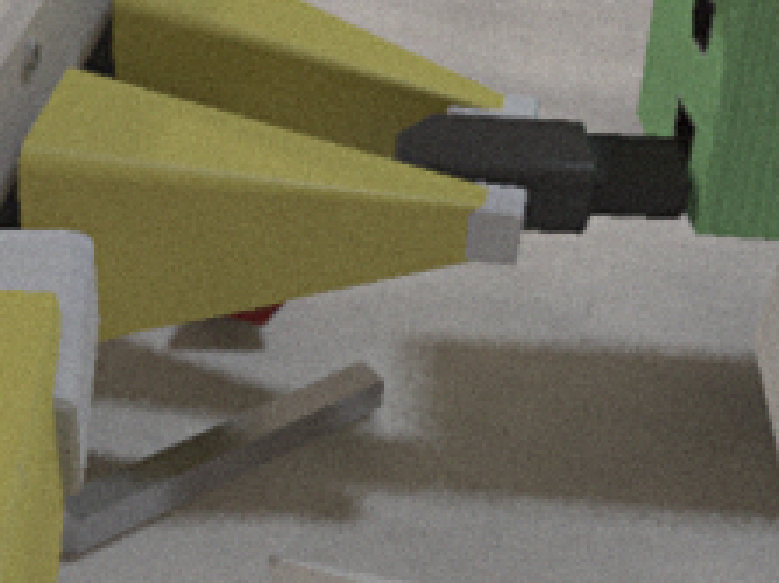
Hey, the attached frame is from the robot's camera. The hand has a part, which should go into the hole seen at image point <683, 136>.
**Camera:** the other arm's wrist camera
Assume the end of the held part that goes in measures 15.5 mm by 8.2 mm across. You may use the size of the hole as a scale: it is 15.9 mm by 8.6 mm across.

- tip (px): [678, 181]
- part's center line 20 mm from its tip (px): [557, 175]
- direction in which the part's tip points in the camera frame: [1.00, 0.05, 0.02]
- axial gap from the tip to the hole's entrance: 1.4 mm
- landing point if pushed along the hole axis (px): [687, 182]
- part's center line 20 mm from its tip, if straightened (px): [556, 173]
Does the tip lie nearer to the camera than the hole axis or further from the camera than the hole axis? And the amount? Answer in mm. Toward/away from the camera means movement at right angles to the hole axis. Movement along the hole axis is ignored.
Can't tell exactly from this view: somewhere between 9.0 mm nearer and 3.0 mm further. A closer look or another angle would help.
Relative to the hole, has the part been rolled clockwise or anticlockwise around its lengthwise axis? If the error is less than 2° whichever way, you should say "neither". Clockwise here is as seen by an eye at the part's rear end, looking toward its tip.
clockwise
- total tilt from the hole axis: 3°
